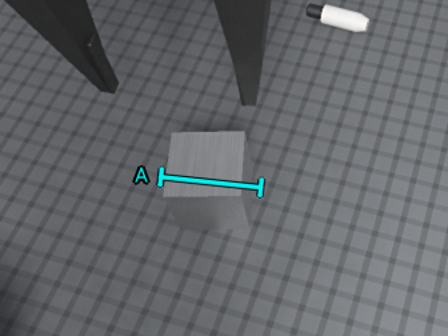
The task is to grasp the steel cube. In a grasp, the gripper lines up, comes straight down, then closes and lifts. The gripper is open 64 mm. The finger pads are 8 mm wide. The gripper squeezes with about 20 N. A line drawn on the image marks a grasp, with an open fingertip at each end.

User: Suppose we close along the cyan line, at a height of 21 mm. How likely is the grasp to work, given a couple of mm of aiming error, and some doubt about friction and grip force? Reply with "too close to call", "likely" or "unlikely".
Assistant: likely
